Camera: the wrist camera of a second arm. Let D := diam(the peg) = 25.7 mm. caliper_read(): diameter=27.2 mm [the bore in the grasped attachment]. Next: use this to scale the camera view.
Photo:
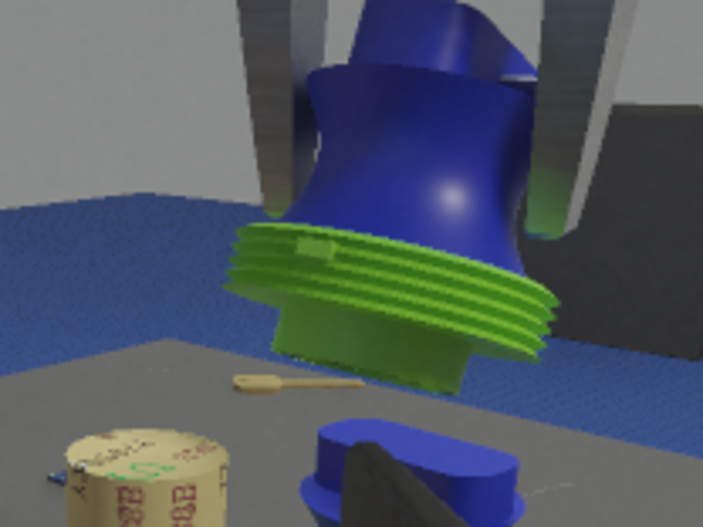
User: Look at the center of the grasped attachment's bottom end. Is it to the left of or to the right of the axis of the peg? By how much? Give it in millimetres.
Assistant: right, 33.4 mm

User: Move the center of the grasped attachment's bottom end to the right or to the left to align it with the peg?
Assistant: left

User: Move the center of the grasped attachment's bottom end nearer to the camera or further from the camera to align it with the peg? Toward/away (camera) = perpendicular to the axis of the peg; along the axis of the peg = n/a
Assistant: nearer

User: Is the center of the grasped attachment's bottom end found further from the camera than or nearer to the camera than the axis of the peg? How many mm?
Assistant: further, 11.0 mm

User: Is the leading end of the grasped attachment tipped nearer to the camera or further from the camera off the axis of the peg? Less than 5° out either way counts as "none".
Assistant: nearer

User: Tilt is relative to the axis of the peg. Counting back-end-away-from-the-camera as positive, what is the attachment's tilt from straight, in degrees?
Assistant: 15 degrees

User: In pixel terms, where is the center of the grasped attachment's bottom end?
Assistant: (362,373)

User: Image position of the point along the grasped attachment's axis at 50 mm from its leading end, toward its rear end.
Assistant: (450,59)

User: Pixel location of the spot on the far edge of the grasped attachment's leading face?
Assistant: (349,373)

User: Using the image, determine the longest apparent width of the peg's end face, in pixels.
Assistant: 161 px

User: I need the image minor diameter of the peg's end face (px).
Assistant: 51 px

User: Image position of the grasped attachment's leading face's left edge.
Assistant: (270,350)

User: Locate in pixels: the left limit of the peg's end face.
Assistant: (67,450)

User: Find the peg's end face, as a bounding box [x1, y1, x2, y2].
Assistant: [66, 429, 227, 480]

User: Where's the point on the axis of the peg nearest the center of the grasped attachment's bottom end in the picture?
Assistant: (147,385)

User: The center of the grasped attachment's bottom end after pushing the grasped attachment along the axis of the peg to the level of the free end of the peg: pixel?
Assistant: (357,440)
